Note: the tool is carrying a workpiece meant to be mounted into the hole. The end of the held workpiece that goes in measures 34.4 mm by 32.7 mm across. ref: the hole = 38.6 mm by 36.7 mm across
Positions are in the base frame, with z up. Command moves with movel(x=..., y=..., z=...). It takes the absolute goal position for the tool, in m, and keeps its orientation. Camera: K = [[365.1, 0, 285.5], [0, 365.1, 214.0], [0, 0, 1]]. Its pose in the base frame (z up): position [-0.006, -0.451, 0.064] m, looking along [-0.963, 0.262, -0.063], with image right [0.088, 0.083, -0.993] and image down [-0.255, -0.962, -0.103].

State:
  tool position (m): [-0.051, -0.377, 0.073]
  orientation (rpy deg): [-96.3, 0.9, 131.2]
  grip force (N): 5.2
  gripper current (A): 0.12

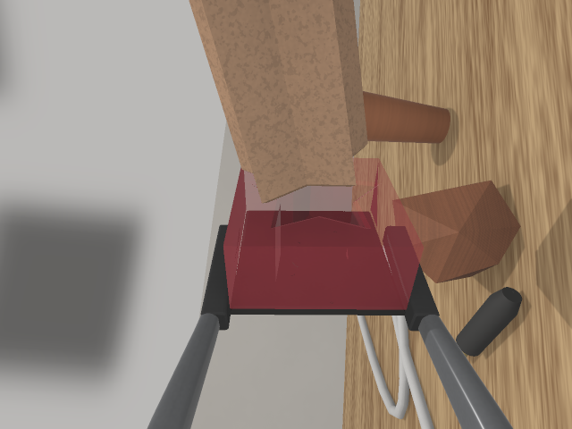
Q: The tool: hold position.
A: movel(x=-0.051, y=-0.377, z=0.073)
